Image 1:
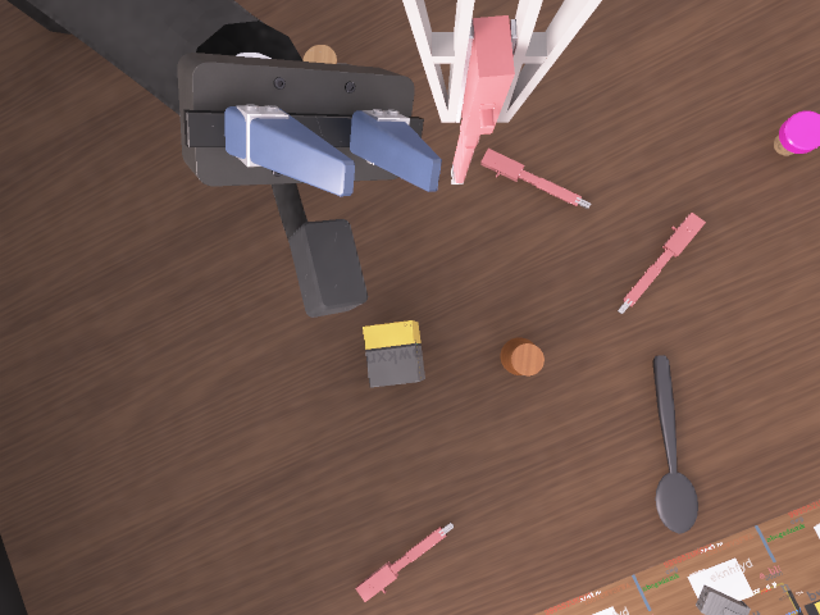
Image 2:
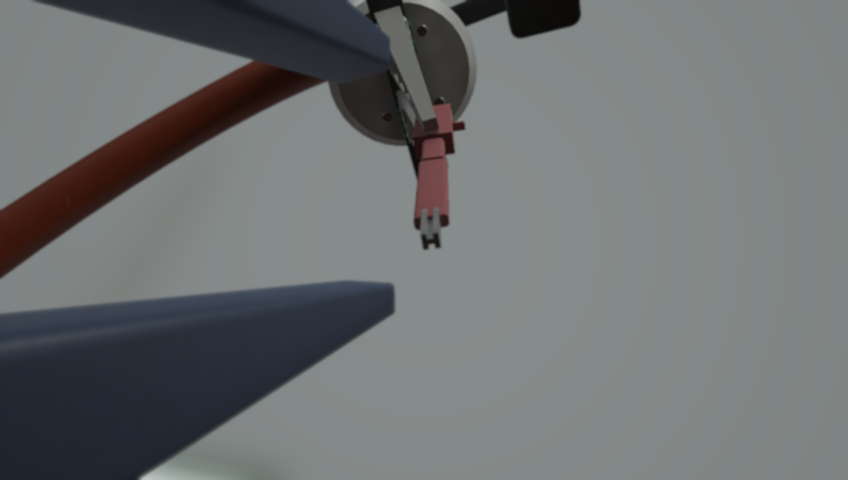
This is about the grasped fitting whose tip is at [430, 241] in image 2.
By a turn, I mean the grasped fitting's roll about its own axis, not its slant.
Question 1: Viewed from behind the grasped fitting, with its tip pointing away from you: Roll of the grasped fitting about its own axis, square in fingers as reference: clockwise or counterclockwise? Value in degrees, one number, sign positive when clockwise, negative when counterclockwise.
-5
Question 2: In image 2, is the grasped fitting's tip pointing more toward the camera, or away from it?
Toward
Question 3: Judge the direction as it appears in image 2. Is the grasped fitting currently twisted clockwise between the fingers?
Yes
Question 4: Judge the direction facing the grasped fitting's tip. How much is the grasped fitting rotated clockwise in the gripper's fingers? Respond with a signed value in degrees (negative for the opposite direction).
5
